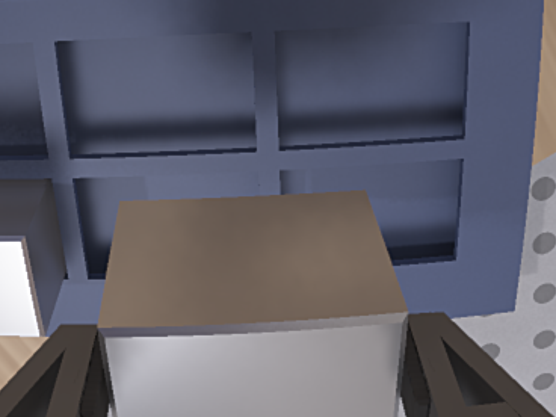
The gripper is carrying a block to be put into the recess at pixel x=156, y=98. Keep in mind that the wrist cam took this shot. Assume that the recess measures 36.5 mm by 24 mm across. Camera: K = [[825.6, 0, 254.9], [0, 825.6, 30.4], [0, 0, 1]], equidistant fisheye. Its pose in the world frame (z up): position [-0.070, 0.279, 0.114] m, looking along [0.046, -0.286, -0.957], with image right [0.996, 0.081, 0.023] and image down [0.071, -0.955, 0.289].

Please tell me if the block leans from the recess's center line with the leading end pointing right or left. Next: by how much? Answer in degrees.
left, 2 deg
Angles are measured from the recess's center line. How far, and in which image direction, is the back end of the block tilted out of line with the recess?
2° to the right
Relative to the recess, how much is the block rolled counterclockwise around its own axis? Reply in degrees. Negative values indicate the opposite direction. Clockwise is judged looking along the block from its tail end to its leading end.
-1
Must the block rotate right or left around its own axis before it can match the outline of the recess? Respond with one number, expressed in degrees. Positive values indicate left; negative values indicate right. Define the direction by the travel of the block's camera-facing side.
1
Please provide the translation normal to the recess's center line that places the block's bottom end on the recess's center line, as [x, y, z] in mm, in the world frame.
[-16.8, 9.1, 0.0]
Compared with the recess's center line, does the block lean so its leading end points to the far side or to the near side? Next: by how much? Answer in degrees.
near side, 1 deg
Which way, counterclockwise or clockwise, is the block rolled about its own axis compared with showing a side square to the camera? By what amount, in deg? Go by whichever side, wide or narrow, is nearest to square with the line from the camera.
clockwise, 2 deg
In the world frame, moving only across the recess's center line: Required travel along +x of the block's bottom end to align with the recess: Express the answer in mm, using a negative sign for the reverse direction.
-16.8
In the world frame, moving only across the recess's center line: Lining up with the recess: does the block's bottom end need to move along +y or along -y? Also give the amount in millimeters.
+y, 9.1 mm
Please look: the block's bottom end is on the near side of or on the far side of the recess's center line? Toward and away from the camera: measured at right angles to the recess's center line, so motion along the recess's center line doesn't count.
far side
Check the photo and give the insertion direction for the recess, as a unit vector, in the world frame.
[0.00, 0.00, -1.00]
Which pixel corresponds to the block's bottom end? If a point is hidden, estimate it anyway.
(245,258)
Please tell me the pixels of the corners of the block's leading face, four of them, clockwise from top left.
(126,202), (358,192), (354,306), (139,317)
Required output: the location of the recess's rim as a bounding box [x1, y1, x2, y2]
[54, 31, 257, 159]
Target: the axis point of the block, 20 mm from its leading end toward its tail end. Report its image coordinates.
(252,345)
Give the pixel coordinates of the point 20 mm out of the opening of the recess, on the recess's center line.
(146,142)
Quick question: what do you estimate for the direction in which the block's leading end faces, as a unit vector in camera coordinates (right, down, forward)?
[-0.05, -0.31, 0.95]
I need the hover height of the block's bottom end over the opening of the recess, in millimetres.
39.0 mm
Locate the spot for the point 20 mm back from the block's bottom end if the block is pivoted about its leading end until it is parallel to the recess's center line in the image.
(247,341)
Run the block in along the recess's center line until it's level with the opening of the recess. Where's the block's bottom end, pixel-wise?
(242,148)
